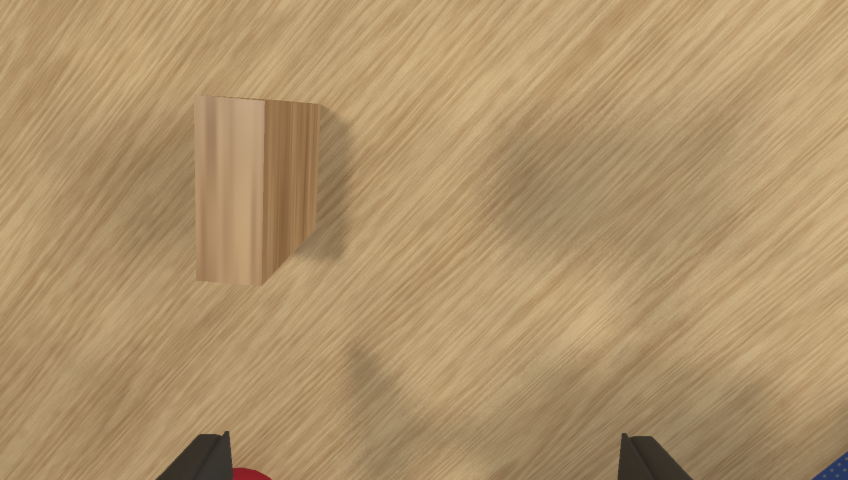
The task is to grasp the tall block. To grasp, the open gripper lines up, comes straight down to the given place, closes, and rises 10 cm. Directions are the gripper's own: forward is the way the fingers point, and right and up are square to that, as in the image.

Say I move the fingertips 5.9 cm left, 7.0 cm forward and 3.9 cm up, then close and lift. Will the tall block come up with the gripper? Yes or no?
Yes

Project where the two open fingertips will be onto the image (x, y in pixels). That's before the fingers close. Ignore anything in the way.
[128, 237] and [397, 238]
